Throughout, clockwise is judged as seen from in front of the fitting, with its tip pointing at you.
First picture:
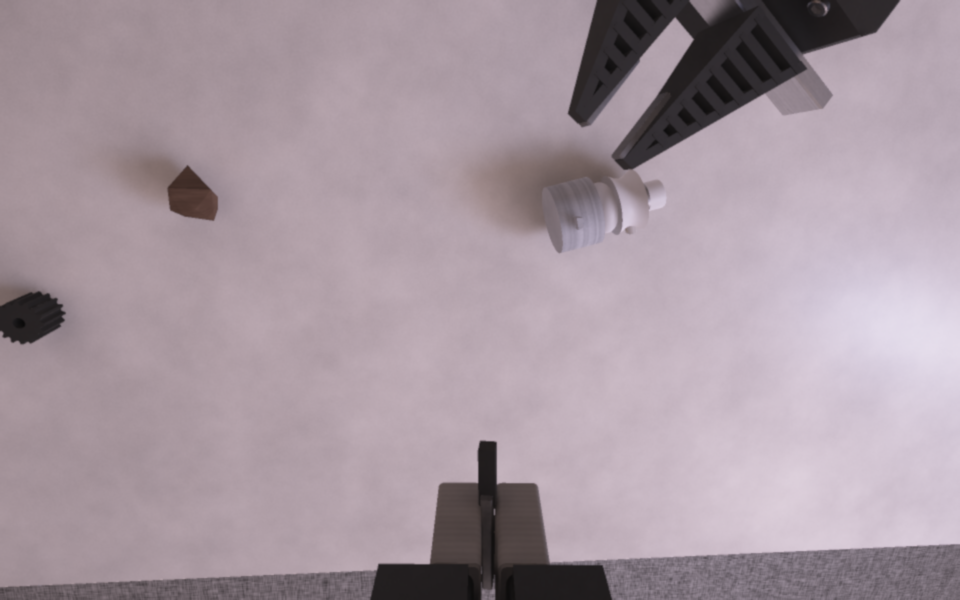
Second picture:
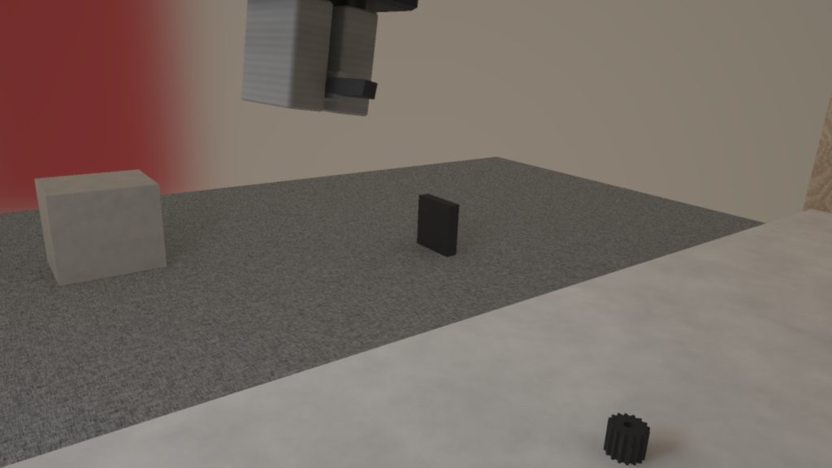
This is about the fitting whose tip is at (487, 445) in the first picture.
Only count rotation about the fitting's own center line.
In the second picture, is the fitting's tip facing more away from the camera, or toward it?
toward
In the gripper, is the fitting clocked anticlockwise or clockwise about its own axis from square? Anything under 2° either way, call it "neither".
clockwise
